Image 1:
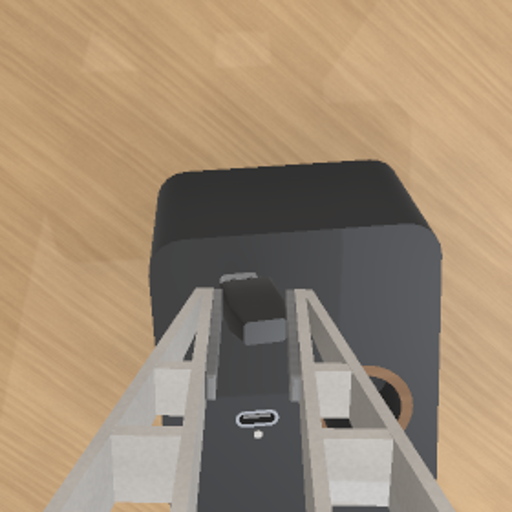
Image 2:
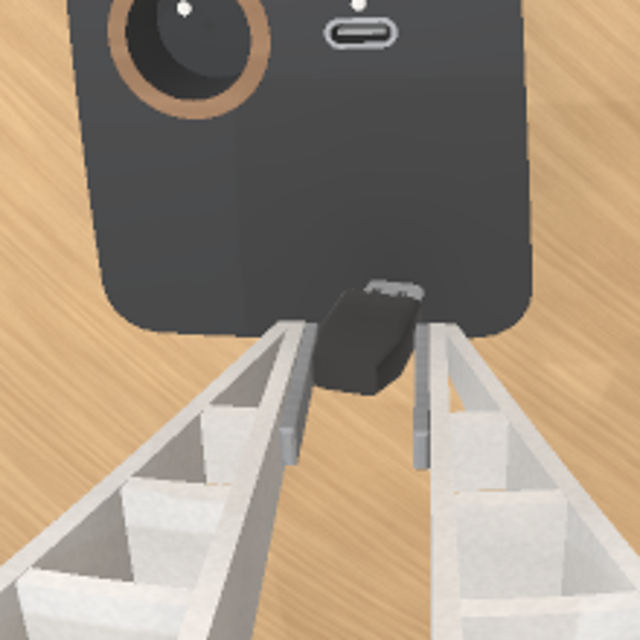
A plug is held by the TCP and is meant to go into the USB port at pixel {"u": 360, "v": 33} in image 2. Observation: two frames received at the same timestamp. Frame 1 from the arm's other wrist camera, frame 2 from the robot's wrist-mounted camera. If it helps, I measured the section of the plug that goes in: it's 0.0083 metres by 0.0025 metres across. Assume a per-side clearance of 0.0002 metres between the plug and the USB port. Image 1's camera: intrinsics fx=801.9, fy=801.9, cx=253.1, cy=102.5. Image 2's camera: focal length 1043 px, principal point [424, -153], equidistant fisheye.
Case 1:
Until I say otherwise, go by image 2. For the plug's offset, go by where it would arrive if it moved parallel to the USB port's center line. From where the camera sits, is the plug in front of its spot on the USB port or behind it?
behind

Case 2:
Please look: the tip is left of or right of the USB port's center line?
Right

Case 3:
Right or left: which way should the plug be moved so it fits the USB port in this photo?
left

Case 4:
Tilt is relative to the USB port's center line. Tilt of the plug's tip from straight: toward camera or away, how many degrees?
Toward, 7°

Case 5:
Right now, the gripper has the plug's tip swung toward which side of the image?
Right

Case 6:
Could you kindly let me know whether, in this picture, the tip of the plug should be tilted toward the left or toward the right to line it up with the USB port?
The tip should be tilted toward the left.
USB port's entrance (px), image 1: [257, 418]
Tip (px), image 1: [238, 278]
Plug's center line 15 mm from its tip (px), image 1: [254, 309]
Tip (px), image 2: [395, 289]
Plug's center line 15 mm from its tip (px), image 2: [365, 341]
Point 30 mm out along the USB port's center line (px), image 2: [324, 88]
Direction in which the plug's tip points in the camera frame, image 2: [0.24, -0.09, 0.97]
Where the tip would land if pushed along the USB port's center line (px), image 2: [397, 284]
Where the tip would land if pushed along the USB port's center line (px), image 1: [237, 274]

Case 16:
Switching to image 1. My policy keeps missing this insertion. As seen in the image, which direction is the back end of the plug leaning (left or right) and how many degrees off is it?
Right, 10 degrees

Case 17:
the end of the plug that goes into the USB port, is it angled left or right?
left
